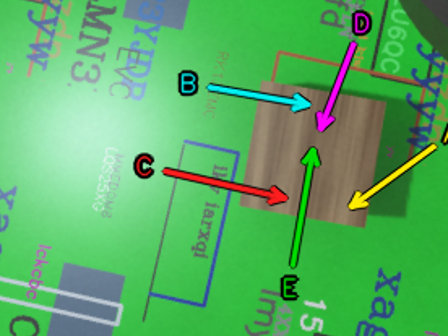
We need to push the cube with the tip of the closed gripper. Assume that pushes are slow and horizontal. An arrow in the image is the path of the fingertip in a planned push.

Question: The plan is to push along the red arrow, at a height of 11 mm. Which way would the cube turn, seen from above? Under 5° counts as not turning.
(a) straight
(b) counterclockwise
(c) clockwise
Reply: b
